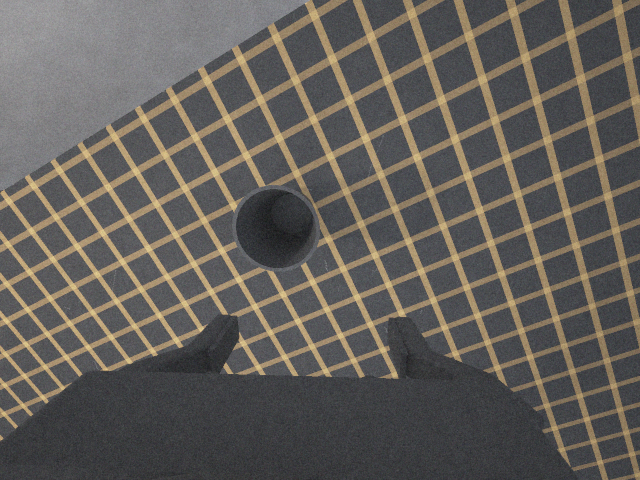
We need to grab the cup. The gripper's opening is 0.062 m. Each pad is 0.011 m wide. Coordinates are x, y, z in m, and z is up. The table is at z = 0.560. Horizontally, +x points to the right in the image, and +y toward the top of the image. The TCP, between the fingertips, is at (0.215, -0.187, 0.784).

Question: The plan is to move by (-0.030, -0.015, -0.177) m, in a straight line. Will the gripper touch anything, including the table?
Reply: Yes.

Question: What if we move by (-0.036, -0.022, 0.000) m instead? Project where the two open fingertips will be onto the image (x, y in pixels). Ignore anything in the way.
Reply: (164, 366) and (301, 370)

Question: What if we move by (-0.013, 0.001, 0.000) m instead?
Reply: (208, 323) and (356, 325)
